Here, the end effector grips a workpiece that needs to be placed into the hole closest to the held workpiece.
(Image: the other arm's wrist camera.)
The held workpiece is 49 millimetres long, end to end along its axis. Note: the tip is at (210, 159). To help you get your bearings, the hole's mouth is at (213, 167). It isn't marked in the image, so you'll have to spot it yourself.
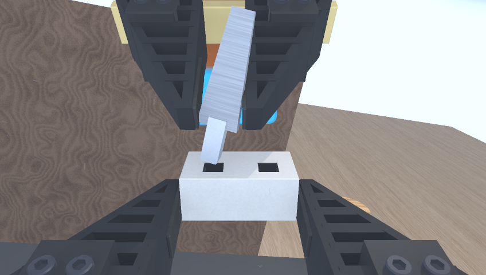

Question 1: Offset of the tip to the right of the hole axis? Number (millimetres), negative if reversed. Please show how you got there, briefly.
Tip at (210, 159), hole at (213, 167)
Gap along the axis ≈ 2.6 mm
Pushed straight in, it lands at (210, 166)
Its miss has a component of 3.0 px to the left
Scale that way ≈ 2.91 px/mm
Offset = 3.0 / 2.91 = 1.0 mm
Answer: -1.0
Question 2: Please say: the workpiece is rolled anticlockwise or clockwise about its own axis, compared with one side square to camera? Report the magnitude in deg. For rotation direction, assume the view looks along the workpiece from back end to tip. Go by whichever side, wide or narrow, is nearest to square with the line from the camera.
10° clockwise
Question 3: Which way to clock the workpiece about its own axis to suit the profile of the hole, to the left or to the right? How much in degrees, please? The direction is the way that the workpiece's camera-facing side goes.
11° right
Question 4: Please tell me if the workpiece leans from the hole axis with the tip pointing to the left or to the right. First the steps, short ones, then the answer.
Tip at (210, 159)
30 mm back along its center line: (229, 74)
If it were straight, that would be at (207, 71)
The difference has a component of 22.2 px to the right
At about 3.24 px/mm, that's 22.2 / 3.24 = 6.9 mm
Its back end leans asin(6.9 / 30) = 13° that way, so its tip points to the left
Answer: left
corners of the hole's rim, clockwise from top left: (205, 163), (222, 163), (222, 171), (203, 171)
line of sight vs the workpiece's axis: 64°
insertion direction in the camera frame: [0.00, 0.93, 0.37]
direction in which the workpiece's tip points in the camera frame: [-0.23, 0.90, 0.36]
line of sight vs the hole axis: 63°
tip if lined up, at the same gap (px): (213, 160)
